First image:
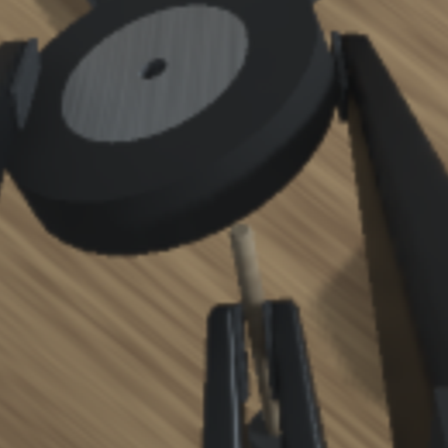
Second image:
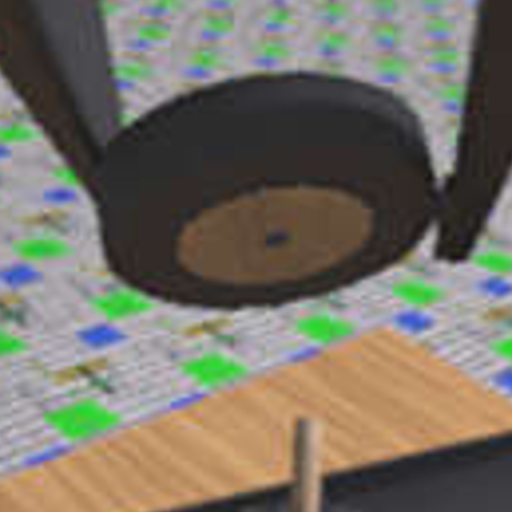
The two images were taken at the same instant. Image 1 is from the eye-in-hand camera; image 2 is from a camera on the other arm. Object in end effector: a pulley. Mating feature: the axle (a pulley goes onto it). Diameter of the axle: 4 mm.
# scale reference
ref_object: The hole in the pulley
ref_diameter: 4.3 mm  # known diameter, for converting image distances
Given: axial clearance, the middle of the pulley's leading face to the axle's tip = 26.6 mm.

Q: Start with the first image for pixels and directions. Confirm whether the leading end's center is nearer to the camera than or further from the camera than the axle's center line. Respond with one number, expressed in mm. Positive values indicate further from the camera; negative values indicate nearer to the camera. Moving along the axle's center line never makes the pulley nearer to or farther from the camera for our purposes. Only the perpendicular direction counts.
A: -4
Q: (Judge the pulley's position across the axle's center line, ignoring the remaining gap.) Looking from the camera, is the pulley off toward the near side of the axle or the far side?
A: Near side
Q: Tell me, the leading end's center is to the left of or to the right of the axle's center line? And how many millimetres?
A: 6 mm left
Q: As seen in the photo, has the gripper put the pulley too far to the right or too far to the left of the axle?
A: It has put it too far to the left.
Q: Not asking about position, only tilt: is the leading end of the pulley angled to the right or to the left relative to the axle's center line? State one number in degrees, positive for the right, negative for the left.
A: 12
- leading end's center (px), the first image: (181, 124)
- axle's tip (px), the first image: (240, 230)
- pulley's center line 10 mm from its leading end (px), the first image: (156, 75)
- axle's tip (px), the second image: (307, 419)
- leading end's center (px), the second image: (275, 239)
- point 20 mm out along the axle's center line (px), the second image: (311, 295)
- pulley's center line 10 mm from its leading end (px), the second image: (264, 181)
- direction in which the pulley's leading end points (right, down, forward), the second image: [0.20, 0.93, -0.31]
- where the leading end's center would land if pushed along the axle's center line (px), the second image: (268, 406)
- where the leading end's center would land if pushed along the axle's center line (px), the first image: (208, 254)
